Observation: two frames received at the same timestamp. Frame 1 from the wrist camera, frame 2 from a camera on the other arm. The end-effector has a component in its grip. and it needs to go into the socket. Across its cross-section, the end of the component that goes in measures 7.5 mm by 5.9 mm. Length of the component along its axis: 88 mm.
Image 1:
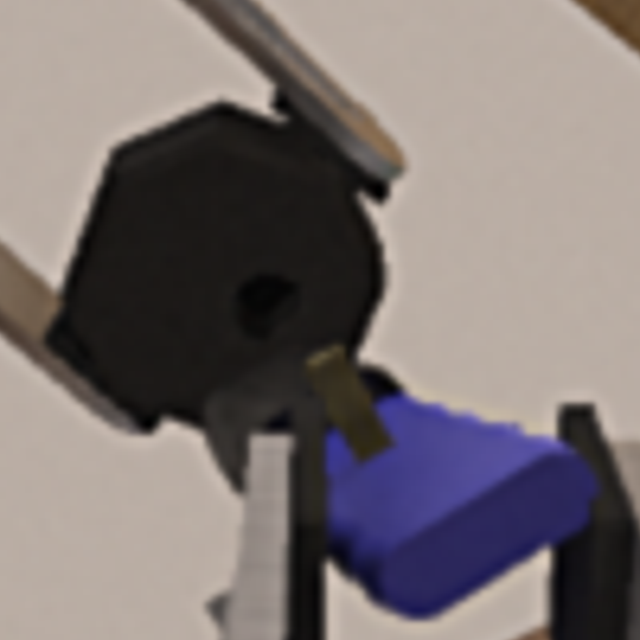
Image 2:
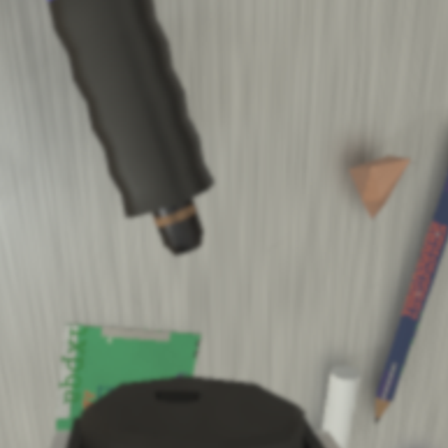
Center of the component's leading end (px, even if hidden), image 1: [270, 419]
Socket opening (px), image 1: [268, 309]
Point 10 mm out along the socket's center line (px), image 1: [266, 340]
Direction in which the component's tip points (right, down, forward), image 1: [-0.17, 0.03, 0.98]
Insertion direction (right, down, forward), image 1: [0.00, -0.30, 0.95]
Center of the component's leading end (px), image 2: [187, 249]
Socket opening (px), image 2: [178, 394]
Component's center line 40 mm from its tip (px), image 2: [101, 6]
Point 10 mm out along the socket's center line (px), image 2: [178, 340]
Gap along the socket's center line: 25.6 mm
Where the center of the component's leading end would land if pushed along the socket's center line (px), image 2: [185, 390]
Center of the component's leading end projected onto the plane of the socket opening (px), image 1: [275, 330]

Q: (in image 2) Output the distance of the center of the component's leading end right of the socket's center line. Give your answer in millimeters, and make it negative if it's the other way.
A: 1.3

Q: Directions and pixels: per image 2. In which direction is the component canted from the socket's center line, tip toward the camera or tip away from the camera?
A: Away

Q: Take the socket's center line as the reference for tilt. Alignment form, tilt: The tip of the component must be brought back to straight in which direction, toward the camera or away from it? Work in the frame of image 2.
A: The tip must be brought back 7° toward the camera.

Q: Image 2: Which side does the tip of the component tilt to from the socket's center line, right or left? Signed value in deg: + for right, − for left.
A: 20

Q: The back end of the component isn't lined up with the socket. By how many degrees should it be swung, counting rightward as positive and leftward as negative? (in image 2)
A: +20°

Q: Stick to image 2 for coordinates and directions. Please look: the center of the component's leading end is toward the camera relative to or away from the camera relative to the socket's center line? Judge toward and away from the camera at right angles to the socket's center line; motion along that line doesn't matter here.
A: Away

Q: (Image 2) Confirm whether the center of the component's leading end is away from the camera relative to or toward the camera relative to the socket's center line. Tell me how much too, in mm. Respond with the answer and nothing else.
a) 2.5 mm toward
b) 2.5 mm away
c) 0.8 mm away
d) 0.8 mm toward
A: b

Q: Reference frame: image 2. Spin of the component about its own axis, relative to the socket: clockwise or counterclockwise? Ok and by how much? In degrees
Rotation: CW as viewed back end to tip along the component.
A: Clockwise, 18 deg

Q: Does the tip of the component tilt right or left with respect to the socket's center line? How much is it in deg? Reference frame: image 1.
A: Left, 9 deg

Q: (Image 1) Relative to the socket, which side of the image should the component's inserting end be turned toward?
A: Right
